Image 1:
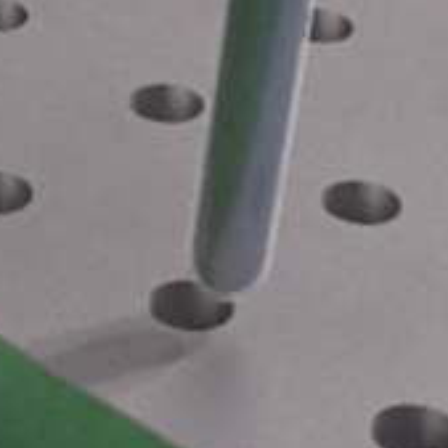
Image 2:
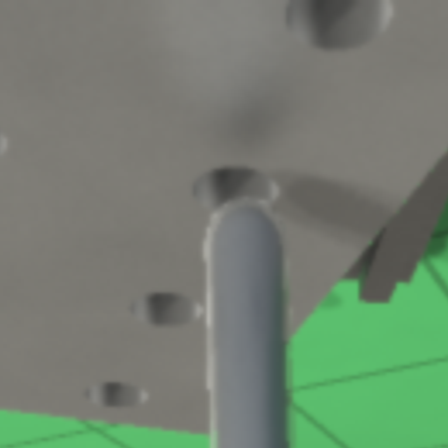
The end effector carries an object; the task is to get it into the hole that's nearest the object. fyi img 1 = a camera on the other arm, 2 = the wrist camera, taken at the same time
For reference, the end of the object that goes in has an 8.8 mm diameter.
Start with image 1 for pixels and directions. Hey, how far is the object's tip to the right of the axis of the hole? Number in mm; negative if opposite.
3.2

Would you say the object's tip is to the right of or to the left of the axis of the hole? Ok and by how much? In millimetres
right, 3.2 mm

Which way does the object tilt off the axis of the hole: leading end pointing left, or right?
left

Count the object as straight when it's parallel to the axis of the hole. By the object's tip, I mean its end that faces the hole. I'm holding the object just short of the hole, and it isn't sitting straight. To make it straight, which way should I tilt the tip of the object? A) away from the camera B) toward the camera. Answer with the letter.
B

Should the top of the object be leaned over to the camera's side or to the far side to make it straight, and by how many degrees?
To the far side, 2 degrees.

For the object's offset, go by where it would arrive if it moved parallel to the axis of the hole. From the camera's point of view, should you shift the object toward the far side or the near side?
The far side

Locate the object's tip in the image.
(222, 291)

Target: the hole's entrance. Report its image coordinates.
(190, 305)

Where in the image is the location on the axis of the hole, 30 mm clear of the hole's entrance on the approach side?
(213, 59)

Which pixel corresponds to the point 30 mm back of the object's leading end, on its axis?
(260, 48)

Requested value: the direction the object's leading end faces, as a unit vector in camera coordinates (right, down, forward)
[-0.11, 0.84, 0.53]

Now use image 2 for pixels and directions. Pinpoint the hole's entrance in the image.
(235, 191)

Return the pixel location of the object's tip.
(245, 204)

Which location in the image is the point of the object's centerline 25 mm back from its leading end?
(252, 427)

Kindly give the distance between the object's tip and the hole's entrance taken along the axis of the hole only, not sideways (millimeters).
3.7 mm

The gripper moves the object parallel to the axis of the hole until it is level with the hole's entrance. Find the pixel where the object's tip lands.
(245, 171)

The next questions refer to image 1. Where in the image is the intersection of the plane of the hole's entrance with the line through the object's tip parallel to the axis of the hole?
(219, 320)
